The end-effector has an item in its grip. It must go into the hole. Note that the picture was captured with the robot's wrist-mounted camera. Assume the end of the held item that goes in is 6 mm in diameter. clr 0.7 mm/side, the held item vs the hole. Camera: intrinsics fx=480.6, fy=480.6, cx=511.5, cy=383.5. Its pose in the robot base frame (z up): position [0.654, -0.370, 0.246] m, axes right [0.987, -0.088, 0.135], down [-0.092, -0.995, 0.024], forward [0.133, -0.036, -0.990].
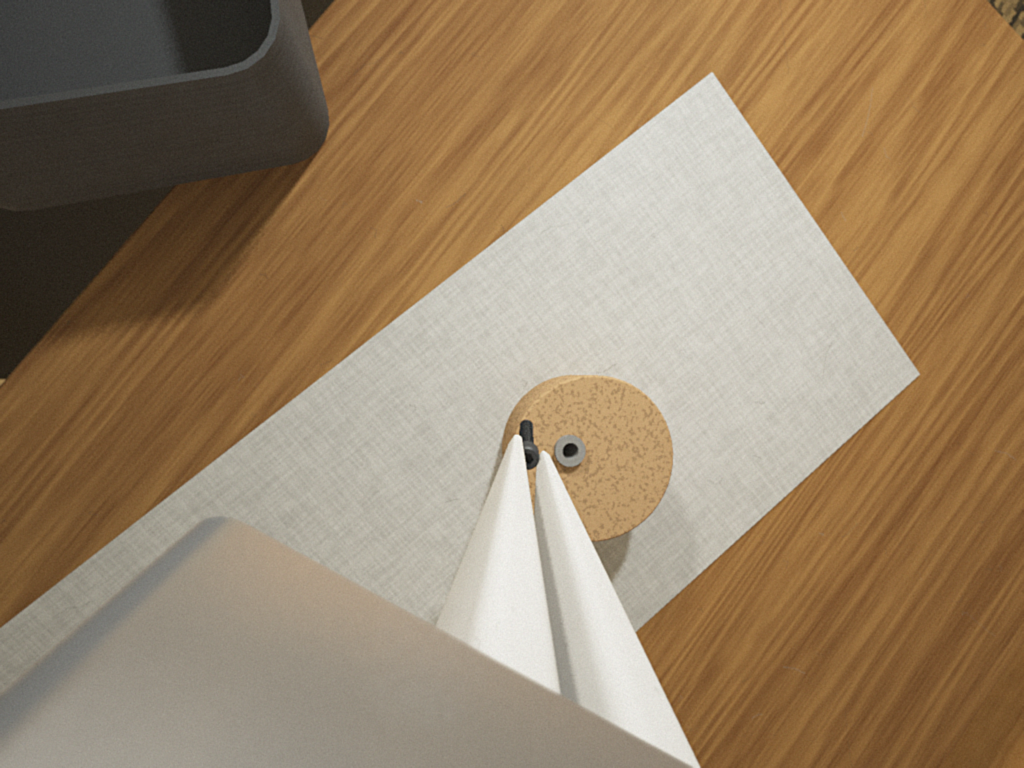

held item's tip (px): (526, 425)
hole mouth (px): (570, 451)
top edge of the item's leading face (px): (526, 419)
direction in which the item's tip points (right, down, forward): [0.03, -0.29, 0.96]
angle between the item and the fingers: 0°
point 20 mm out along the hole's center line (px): (583, 459)
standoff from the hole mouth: 6.5 mm
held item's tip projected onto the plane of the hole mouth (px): (523, 424)
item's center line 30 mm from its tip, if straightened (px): (540, 434)
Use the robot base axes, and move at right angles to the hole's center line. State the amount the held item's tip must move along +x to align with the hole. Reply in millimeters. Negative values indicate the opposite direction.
19.8
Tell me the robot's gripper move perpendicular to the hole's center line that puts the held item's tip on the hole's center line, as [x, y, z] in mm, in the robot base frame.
[19.8, -14.1, 0.0]
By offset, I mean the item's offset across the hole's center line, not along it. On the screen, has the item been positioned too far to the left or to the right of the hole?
It has been positioned too far to the left.
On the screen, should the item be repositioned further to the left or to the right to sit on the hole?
It should be repositioned further to the right.
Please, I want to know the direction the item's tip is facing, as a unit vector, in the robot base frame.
[0.18, 0.25, -0.95]
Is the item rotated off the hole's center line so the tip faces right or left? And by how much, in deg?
right, 9°
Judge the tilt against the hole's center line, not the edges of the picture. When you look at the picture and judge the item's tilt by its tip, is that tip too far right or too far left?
The tip is too far right.
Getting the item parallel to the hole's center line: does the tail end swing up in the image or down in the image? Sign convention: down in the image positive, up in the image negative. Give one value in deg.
-15
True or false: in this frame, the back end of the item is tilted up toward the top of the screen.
False
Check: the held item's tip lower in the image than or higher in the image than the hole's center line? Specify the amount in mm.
higher, 12.3 mm
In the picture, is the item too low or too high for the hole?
It's too high in the picture.
